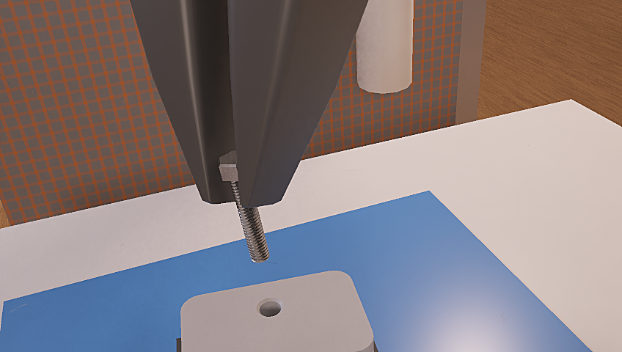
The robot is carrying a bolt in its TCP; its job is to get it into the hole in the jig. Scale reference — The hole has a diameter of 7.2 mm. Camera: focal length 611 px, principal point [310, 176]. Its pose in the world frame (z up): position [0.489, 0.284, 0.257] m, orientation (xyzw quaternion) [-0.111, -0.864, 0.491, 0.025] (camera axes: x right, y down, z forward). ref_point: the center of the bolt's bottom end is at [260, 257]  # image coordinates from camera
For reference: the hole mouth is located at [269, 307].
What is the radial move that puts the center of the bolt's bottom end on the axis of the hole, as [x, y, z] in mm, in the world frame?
[-0.9, -1.6, 0.0]
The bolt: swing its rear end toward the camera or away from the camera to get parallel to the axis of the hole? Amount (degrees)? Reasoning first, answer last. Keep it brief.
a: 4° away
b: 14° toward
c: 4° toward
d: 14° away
If it were straight, the bolt would be seen about 52° from end-on
It's seen about 56° from end-on
Its rear end leans 56 - 52 = 4° away from the camera, so its tip points toward the camera
Answer: c
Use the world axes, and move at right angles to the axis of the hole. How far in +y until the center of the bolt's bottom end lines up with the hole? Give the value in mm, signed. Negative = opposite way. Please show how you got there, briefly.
Move right ≈ 0.8 mm, along [-1.00, 0.07, 0.00]
Move away from the camera ≈ 1.7 mm, along [-0.07, -1.00, 0.00]
y: 0.8 × 0.07 + 1.7 × -1.0 = -1.6 mm
Answer: -1.6
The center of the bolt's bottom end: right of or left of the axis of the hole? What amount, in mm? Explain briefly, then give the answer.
Tip at [260, 257], hole at [269, 307]
Gap along the axis ≈ 22.2 mm
Pushed straight in, it lands at [268, 310]
Its miss has a component of 2.5 px left
Scale that way ≈ 3.06 px/mm
Offset = 2.5 / 3.06 = 0.8 mm
Answer: 0.8 mm left
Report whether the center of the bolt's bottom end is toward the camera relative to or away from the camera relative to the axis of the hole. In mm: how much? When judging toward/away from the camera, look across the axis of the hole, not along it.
1.7 mm toward
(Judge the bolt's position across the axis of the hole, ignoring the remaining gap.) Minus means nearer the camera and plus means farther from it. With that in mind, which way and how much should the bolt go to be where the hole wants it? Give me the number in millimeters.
+1.7 mm
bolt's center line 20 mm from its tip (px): [246, 202]
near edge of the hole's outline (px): [271, 314]
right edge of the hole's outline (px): [280, 305]
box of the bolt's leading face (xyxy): [251, 251, 269, 263]
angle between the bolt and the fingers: 27°
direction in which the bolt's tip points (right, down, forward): [0.18, 0.87, 0.47]
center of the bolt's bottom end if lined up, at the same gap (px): [262, 253]
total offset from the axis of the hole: 1.9 mm
